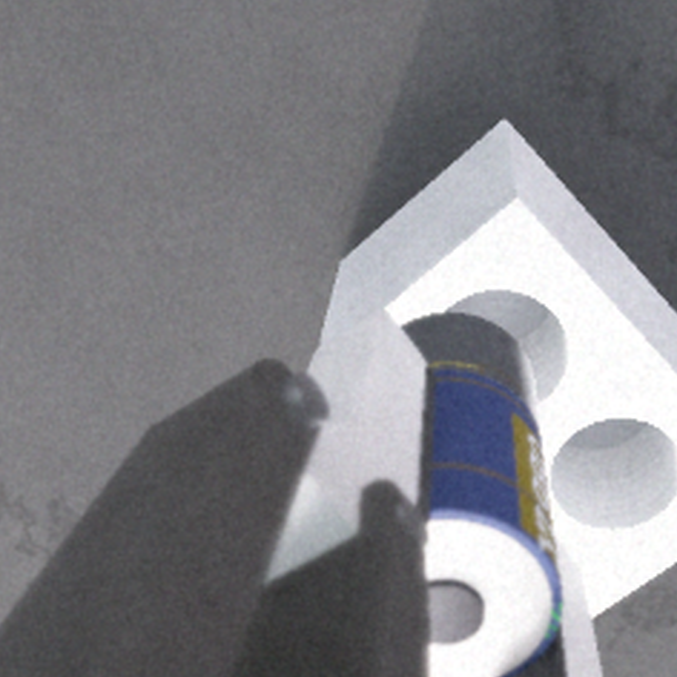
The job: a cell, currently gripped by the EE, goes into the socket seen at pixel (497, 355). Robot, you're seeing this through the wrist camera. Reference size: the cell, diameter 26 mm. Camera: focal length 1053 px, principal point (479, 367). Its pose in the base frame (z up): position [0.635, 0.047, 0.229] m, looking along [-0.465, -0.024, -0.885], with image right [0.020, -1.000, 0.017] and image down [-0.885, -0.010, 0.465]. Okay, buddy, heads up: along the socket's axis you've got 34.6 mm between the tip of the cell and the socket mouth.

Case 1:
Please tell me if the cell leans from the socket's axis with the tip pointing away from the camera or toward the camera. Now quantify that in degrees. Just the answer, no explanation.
0.0°
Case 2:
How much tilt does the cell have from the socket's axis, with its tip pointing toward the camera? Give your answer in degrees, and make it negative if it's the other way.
0.0
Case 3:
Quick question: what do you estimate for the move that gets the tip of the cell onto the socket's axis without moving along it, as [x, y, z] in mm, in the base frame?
[-11.9, -8.8, 0.0]
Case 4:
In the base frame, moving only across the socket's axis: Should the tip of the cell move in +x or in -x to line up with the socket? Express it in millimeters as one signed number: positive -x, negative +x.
11.9
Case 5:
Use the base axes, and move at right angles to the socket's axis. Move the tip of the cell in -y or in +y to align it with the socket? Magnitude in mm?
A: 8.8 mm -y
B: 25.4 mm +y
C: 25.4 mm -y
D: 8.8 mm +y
A
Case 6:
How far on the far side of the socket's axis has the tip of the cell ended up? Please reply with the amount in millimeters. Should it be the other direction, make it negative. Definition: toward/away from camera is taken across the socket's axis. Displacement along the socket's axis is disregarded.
-12.3
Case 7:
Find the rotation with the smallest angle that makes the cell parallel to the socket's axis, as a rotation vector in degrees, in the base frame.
[0, 0, 0]
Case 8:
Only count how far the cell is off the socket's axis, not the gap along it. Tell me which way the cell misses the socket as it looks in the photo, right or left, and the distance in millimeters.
Left, 8.3 millimeters
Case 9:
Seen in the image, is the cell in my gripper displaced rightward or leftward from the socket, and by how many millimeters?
Leftward, 8.3 mm
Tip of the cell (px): (449, 388)
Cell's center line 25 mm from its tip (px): (447, 480)
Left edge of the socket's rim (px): (426, 357)
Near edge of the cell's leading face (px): (445, 310)
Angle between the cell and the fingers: 0.0°
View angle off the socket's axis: 27.1°
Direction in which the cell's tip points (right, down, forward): [-0.02, -0.47, 0.89]
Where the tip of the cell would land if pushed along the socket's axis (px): (450, 296)
